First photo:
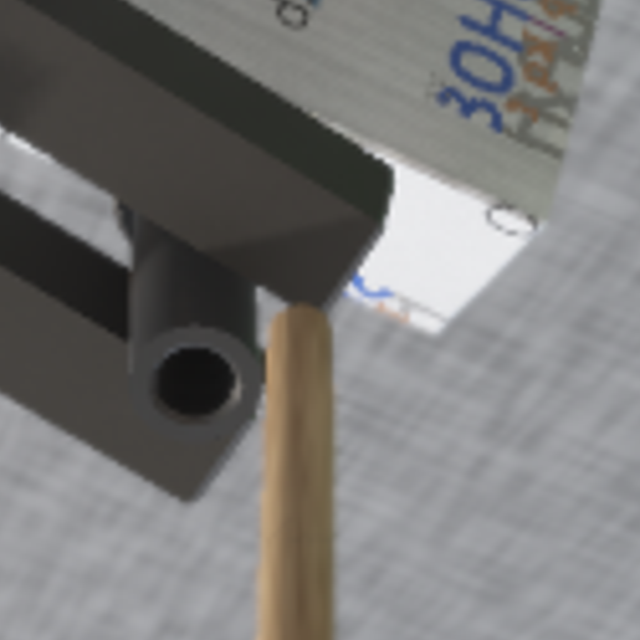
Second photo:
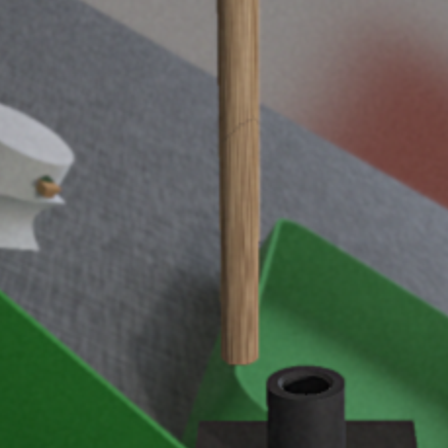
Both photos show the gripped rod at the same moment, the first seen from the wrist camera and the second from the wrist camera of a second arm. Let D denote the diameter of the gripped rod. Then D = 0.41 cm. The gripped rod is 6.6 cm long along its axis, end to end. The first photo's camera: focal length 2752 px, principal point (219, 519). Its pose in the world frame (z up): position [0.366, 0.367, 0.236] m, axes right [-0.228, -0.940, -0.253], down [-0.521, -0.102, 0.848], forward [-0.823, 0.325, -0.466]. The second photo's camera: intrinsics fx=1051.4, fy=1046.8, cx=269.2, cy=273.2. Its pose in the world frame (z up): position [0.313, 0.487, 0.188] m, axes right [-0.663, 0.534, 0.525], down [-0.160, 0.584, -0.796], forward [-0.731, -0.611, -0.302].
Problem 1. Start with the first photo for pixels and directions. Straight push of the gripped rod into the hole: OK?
No. Swing the gripped rod's back end 2.7° right, pivoting on its leading end. Move the gripped rod 6.8 mm left and 4.2 mm away from the camera. Then guide it straight in.
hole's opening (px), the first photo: (195, 385)
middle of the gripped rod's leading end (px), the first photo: (300, 331)
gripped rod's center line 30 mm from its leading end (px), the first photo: (297, 598)
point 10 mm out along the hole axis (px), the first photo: (196, 465)
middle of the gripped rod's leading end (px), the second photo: (239, 358)
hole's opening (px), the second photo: (305, 382)
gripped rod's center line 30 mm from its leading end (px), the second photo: (238, 90)
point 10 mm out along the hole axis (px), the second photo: (305, 296)
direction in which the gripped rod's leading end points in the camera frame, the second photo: [-0.01, 0.92, 0.39]
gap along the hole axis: 1.3 mm
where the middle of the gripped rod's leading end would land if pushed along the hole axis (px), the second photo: (240, 368)
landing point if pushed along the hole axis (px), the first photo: (300, 322)
